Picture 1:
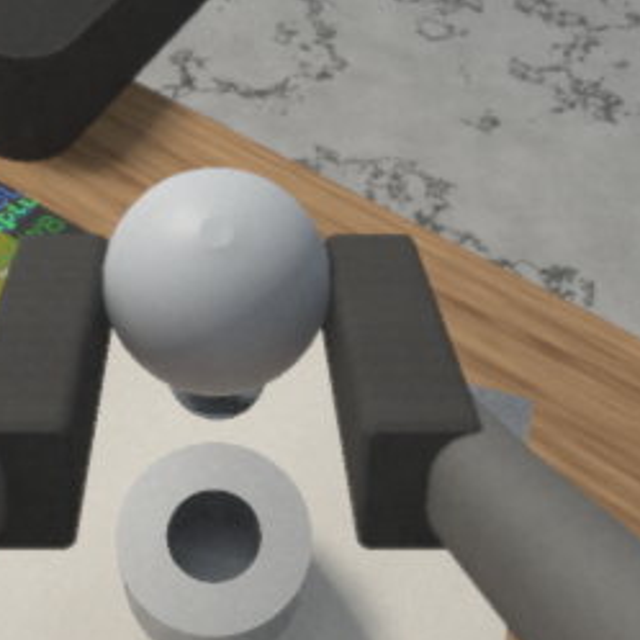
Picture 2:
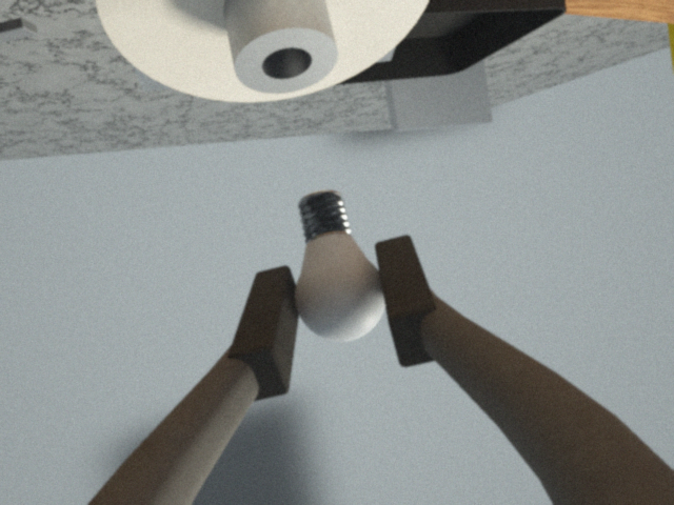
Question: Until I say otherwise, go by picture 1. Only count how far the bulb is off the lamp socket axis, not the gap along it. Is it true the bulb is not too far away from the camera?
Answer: No
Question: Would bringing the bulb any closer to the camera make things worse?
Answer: No
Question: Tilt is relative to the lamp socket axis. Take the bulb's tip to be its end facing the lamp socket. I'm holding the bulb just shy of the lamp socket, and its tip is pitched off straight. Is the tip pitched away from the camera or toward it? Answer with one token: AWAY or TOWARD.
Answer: AWAY
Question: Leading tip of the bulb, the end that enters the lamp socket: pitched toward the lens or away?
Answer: Away
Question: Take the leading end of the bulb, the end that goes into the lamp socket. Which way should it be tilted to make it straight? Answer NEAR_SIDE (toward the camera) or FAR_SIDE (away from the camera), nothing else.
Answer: NEAR_SIDE
